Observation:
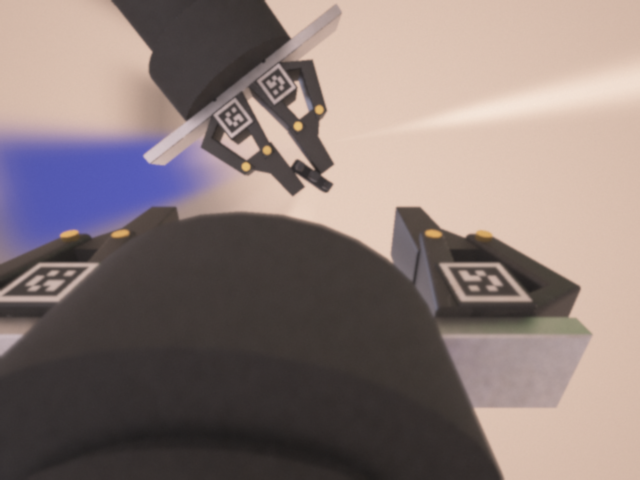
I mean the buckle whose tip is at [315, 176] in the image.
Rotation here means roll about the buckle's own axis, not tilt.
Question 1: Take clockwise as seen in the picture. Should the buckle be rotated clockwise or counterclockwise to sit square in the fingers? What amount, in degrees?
18° clockwise
